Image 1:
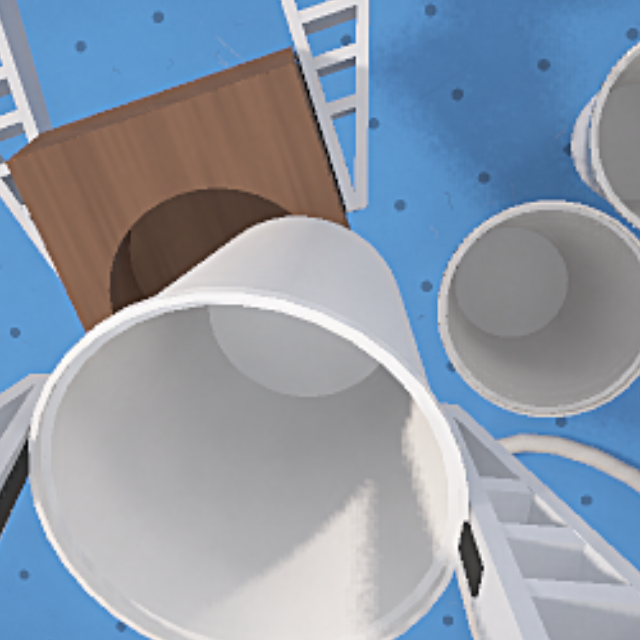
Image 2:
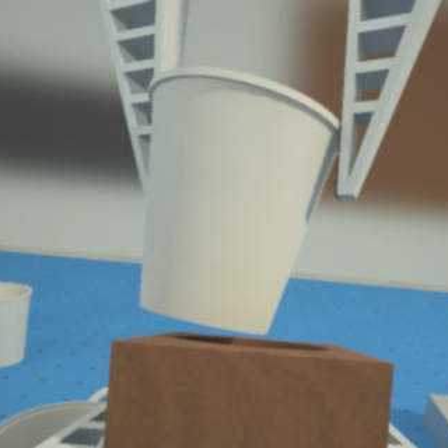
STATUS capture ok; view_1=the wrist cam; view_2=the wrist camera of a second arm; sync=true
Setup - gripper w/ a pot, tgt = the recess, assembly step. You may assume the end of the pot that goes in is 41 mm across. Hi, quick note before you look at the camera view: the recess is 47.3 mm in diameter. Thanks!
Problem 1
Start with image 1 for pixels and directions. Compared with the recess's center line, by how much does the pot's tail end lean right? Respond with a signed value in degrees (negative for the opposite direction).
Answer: -9

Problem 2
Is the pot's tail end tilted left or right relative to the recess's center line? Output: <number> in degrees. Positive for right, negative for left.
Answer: -9

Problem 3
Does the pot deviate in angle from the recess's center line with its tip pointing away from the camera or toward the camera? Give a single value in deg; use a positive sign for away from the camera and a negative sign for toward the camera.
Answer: 0

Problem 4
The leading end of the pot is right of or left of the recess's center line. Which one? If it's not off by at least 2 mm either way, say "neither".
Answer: Right
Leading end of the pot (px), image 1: (301, 311)
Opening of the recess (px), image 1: (220, 294)
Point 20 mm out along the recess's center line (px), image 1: (213, 337)
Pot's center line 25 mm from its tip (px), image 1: (282, 368)
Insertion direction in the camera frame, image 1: [0.01, -0.37, 0.93]
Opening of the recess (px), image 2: (252, 342)
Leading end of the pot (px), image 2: (204, 318)
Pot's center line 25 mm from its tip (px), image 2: (221, 241)
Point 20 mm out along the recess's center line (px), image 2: (258, 277)
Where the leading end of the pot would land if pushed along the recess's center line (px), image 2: (203, 337)
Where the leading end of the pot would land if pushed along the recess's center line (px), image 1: (301, 299)
